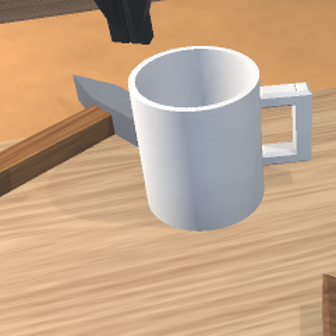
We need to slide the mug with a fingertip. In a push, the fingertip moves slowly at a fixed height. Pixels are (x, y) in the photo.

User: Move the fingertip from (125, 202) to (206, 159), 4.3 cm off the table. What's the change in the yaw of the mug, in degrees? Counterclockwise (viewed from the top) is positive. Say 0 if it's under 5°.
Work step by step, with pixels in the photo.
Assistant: In the photo, it goes mostly right.
The center of mass is at (212, 144). Projected to the push's height, it's at (211, 130).
The push's line passes below the center of mass.
Pushing right, below the center of mass, turns it counterclockwise.
Answer: 11
